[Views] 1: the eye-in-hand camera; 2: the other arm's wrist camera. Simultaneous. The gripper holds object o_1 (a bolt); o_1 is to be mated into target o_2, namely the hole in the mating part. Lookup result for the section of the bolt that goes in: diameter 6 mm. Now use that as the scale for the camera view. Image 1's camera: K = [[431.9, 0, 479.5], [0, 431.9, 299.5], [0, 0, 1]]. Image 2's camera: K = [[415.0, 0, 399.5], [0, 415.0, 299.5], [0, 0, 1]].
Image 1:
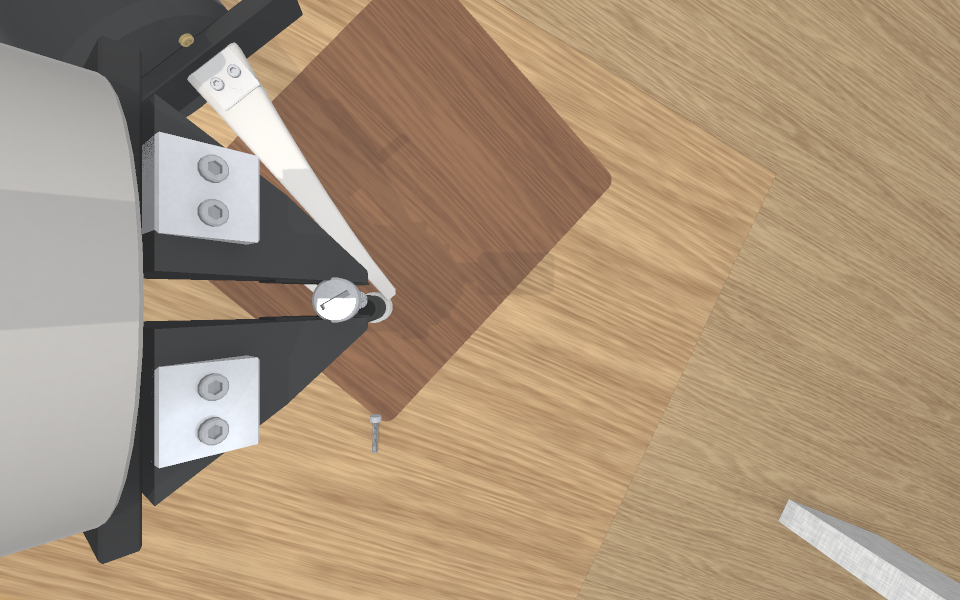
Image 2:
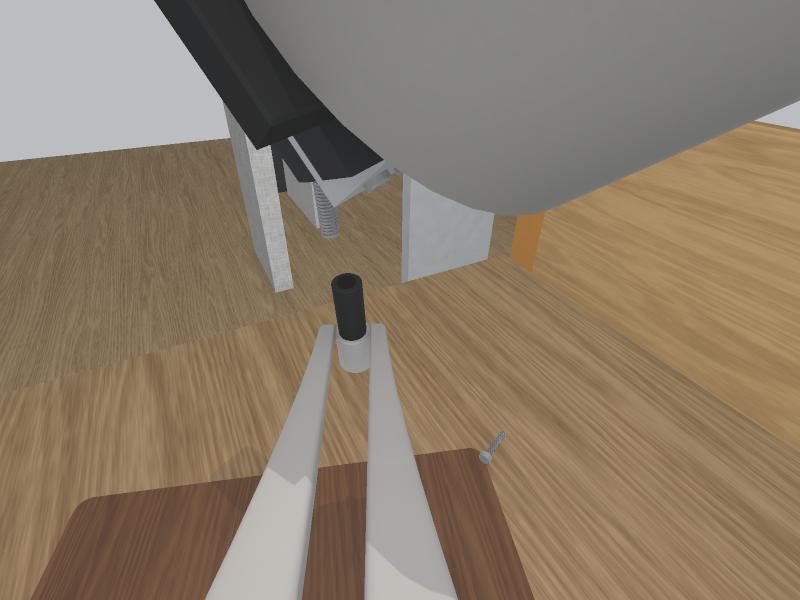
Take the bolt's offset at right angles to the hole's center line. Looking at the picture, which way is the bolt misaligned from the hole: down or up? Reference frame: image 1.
Up
